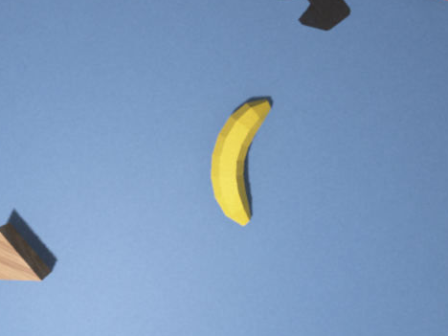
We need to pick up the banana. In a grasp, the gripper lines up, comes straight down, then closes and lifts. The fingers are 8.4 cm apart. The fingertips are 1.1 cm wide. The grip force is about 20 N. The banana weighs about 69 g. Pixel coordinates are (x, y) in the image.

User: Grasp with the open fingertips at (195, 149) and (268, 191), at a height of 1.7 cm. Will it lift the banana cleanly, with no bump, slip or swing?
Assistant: No
